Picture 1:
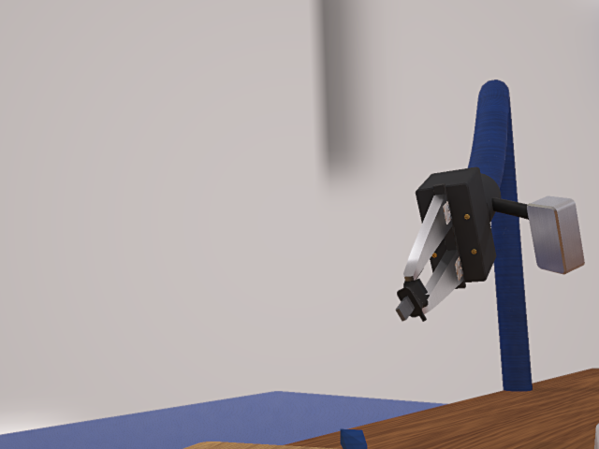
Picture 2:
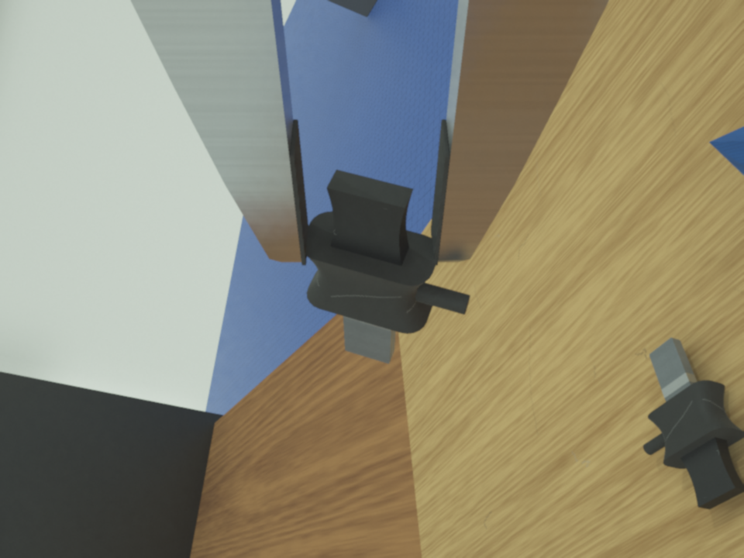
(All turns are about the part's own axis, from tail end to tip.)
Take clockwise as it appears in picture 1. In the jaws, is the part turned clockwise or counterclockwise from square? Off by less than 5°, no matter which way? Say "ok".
Counterclockwise
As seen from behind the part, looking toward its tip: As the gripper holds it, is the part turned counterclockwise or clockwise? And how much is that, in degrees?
Clockwise, 19°
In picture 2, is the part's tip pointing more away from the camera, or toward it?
Away
